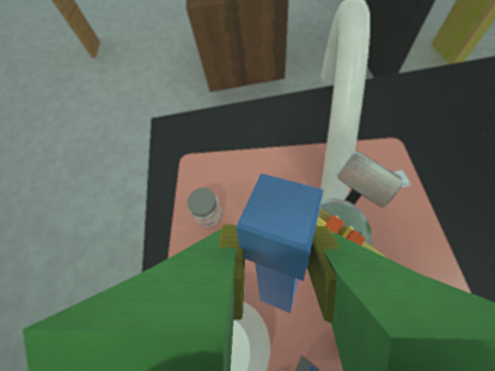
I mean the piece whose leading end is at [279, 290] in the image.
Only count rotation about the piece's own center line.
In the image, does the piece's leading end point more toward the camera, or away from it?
Away
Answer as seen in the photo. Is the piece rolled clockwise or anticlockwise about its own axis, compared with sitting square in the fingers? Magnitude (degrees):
Clockwise, 20.9 degrees
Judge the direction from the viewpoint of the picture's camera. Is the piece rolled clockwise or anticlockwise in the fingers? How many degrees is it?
Clockwise, 20.9 degrees
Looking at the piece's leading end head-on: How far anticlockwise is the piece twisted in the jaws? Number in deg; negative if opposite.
20.9
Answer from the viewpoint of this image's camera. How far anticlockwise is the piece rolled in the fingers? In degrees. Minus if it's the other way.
-20.9
